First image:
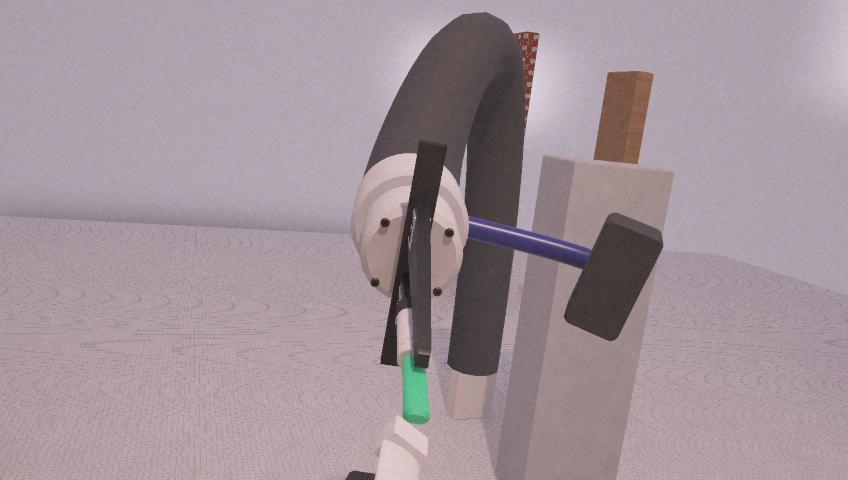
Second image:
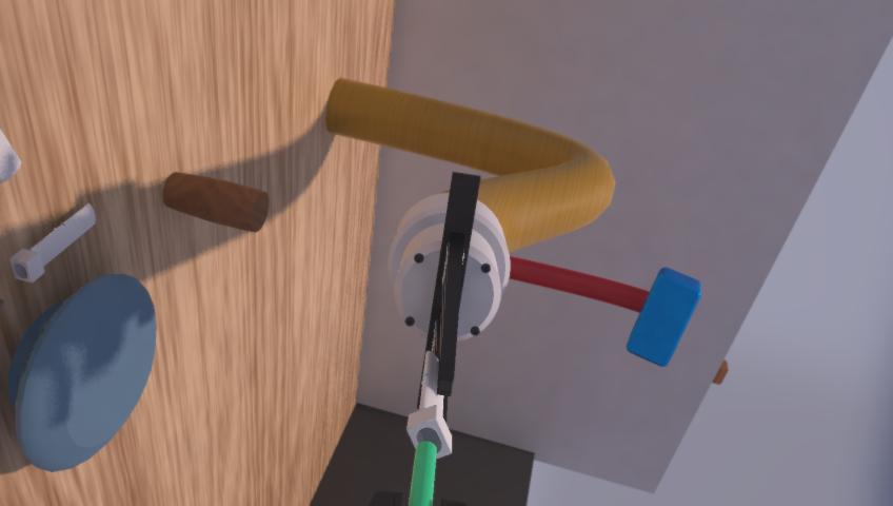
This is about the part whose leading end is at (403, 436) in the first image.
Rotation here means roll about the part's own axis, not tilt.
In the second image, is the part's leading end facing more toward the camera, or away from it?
toward
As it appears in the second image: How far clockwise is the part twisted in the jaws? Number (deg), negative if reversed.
-31
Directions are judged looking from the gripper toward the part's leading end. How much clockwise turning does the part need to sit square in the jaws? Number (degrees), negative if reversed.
-31
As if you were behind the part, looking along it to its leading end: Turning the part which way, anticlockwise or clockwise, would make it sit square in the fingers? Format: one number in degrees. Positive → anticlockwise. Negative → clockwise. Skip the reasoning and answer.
+31
